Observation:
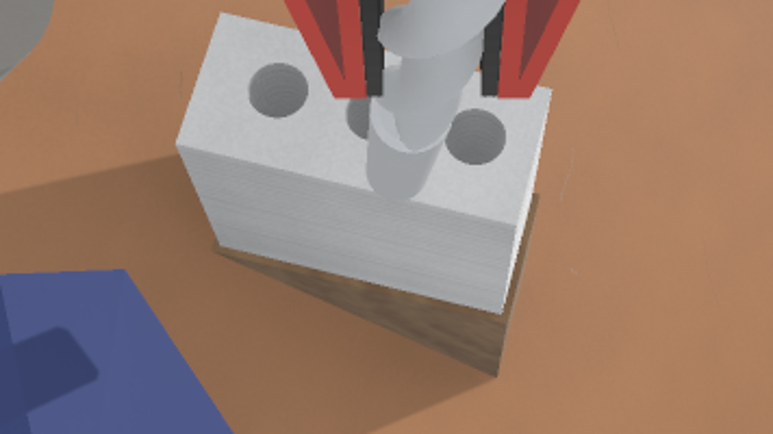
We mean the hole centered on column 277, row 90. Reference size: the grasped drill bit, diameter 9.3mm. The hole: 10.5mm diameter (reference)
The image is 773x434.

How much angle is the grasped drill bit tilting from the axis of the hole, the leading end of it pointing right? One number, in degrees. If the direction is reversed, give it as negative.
-1
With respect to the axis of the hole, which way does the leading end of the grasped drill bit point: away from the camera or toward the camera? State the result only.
Away
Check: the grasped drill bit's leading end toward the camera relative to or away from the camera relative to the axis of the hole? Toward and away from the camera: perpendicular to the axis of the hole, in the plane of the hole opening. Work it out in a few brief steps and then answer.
Leading end at [397, 170], hole at [277, 90]
Gap along the axis ≈ 21.1 mm
Pushed straight in, it lands at [400, 225]
Its miss has a component of 152.8 px toward the camera
Scale that way ≈ 5.42 px/mm
Offset = 152.8 / 5.42 = 28.2 mm
Answer: Toward
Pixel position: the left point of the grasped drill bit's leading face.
[372, 174]
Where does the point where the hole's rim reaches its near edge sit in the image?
[282, 117]
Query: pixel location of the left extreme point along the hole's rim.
[247, 94]
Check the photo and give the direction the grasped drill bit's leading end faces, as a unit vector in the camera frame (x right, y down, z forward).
[-0.06, -0.04, 1.00]
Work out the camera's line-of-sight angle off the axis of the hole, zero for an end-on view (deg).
30°
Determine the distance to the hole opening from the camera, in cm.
22.0 cm
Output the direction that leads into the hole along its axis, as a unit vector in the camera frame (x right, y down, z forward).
[0.00, 0.26, 0.97]
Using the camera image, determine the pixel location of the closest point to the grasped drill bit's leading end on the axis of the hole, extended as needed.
[261, 22]
